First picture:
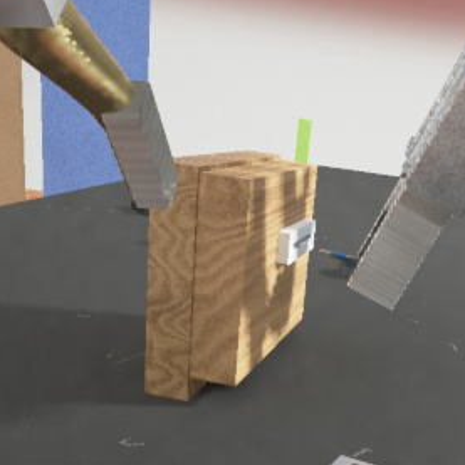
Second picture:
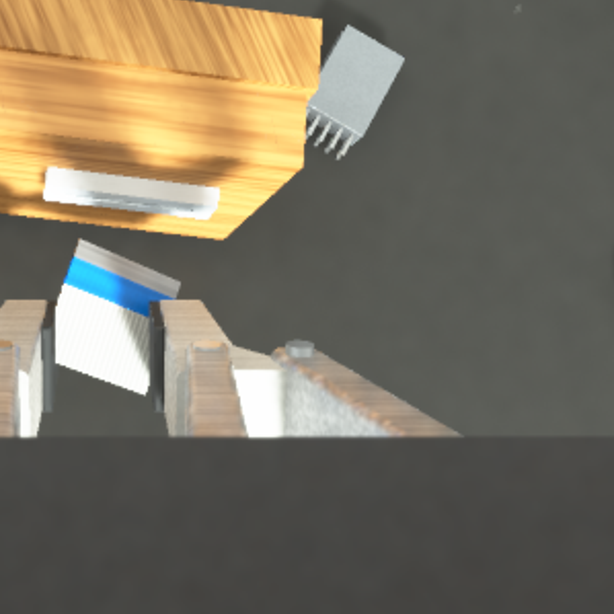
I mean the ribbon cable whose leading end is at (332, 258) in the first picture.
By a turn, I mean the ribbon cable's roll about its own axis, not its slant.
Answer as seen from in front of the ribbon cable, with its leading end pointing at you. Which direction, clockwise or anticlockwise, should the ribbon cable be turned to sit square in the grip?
clockwise

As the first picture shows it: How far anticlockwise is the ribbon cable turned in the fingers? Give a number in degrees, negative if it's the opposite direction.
-26

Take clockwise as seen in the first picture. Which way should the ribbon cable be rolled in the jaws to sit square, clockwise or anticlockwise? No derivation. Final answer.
anticlockwise
